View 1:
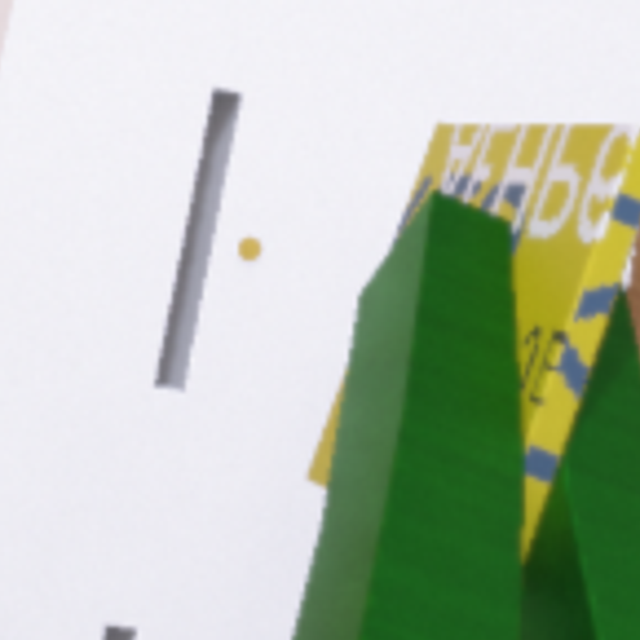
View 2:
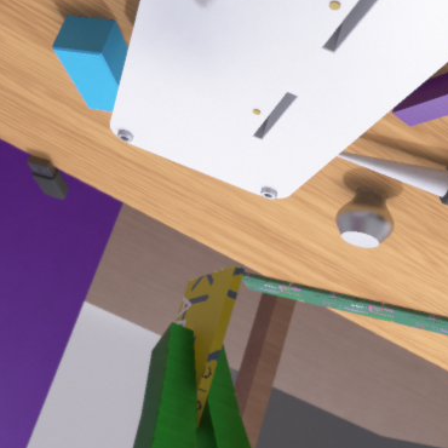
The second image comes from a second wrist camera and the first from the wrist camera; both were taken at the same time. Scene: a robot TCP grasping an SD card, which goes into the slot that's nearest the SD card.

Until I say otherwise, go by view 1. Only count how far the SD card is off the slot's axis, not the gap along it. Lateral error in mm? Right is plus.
1.6 mm
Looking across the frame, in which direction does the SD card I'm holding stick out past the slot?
To the right.
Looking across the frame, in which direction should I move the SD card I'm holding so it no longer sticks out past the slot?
To the left.
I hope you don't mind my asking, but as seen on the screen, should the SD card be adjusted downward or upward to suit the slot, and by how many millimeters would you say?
Upward, 2.3 mm
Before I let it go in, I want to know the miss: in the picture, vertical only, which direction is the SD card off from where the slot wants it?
Down
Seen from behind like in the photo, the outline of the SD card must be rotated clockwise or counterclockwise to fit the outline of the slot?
counterclockwise
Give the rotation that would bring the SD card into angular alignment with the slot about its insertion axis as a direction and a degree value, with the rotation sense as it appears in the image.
anticlockwise 11 deg
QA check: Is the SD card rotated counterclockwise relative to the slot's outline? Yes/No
No
